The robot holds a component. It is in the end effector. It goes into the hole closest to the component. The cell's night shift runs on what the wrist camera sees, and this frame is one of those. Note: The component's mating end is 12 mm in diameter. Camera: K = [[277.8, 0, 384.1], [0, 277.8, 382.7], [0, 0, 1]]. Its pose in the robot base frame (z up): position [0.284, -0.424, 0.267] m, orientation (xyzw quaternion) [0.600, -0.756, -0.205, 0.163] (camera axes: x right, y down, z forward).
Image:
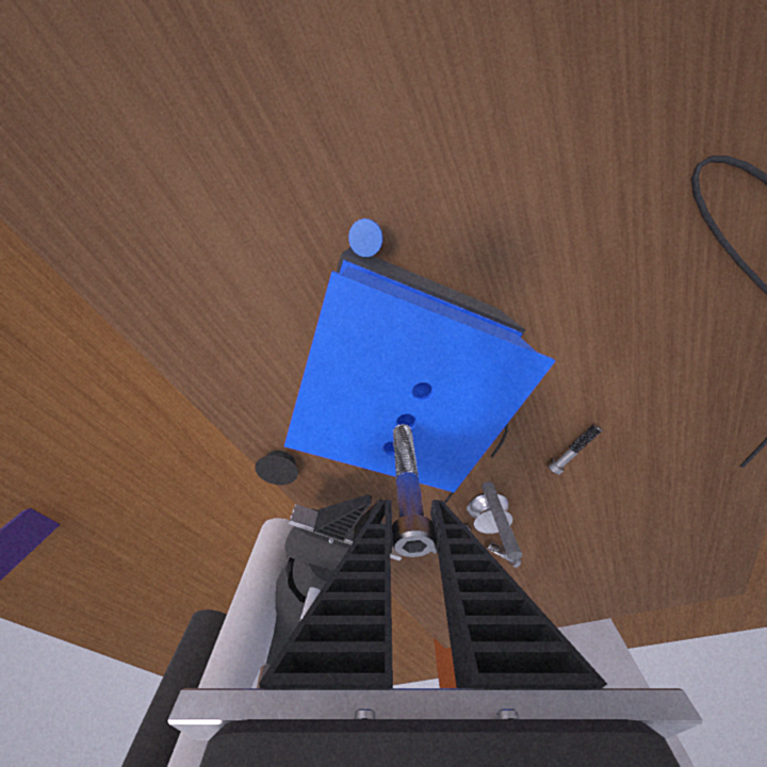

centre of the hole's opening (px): (406, 422)
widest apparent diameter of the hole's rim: 19 px
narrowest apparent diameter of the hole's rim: 15 px
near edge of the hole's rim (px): (405, 414)
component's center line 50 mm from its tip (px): (409, 501)
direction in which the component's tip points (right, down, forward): [-0.02, -0.53, 0.85]
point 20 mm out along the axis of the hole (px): (408, 443)
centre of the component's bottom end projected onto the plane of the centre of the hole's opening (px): (401, 423)
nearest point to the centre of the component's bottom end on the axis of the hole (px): (407, 429)
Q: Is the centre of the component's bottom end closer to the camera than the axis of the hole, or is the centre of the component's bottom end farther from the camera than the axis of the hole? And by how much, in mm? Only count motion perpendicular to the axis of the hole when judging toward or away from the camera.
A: farther, 0.9 mm
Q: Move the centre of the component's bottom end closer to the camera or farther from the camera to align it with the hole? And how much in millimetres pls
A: closer, 0.9 mm
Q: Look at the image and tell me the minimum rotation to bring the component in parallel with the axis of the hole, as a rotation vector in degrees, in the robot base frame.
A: [-1, 1, 0]
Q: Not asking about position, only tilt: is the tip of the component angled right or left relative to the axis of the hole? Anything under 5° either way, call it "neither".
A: neither
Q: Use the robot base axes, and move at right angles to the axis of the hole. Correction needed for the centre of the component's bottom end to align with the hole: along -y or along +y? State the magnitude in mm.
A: -y, 3.2 mm
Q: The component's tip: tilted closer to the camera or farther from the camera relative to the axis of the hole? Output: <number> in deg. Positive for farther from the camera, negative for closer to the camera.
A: -1
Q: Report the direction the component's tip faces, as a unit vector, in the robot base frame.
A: [0.03, 0.01, -1.00]
